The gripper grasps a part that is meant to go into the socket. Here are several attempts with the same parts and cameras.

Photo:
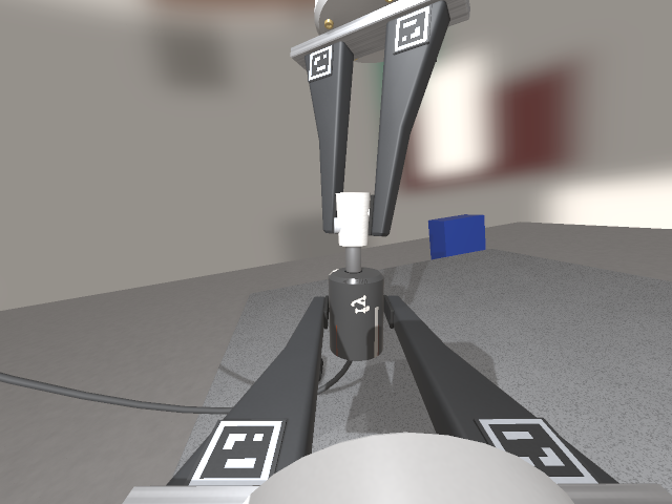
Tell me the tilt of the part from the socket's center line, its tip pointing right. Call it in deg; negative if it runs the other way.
0
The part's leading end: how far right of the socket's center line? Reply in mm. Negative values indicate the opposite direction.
0.0
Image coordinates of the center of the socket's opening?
(353, 271)
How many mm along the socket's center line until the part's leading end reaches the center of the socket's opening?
0.2 mm

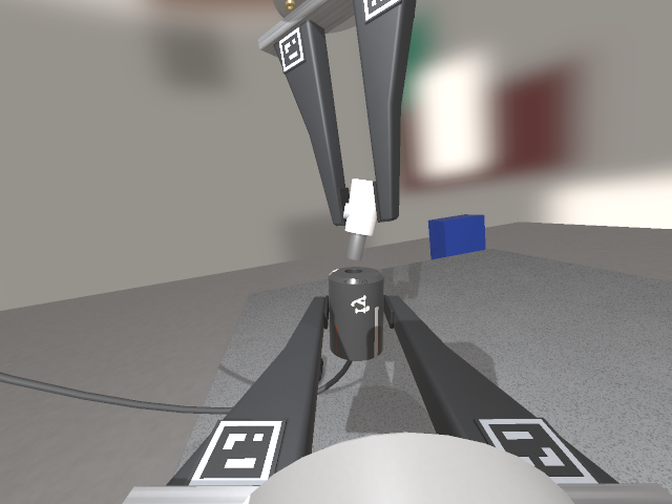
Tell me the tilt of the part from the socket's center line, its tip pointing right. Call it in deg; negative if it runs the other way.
-11
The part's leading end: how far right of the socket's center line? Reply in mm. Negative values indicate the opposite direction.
0.3
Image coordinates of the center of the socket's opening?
(353, 271)
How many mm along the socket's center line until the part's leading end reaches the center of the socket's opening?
6.7 mm
